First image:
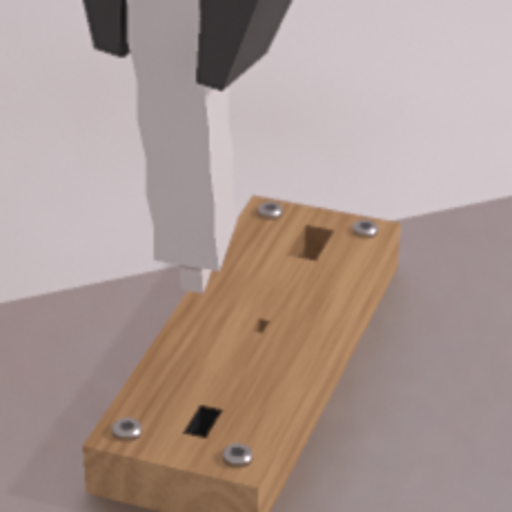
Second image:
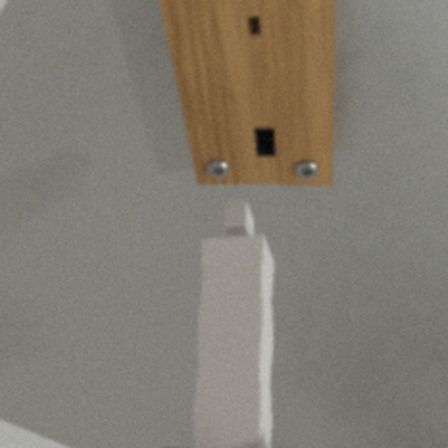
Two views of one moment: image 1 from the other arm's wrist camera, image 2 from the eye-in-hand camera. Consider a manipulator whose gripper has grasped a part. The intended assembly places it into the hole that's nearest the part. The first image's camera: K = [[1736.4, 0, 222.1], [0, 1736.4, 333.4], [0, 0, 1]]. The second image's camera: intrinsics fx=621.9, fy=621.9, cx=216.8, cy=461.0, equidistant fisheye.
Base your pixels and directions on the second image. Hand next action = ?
Tilt the part's back end 6° left and 14° toward the camera, pivoting on its leading end. Turn it 6° clockwise, as seen from its back end. Shift the part 3.0 mm right and 4.4 mm away from the camera. Then slide it straight in.
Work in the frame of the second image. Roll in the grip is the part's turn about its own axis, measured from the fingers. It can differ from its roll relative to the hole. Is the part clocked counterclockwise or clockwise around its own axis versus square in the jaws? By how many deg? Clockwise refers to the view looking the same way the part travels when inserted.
Counterclockwise, 13°
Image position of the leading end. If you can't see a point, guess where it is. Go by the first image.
(198, 275)
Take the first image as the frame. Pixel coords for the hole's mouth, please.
(203, 421)
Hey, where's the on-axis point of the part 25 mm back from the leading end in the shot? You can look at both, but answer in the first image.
(189, 163)
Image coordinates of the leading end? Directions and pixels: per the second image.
(240, 210)
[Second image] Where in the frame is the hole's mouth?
(265, 142)
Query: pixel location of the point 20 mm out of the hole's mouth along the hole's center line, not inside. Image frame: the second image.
(257, 207)
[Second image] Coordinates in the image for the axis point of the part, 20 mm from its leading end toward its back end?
(237, 314)
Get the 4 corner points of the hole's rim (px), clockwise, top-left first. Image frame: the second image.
(253, 127), (274, 127), (276, 156), (256, 156)
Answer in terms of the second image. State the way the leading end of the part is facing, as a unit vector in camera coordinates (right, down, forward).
[0.04, -0.99, 0.13]
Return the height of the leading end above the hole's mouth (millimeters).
25.5 mm
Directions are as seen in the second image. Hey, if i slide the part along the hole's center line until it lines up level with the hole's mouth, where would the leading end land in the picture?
(253, 124)
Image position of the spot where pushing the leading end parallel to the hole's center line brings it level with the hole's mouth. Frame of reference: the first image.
(201, 401)
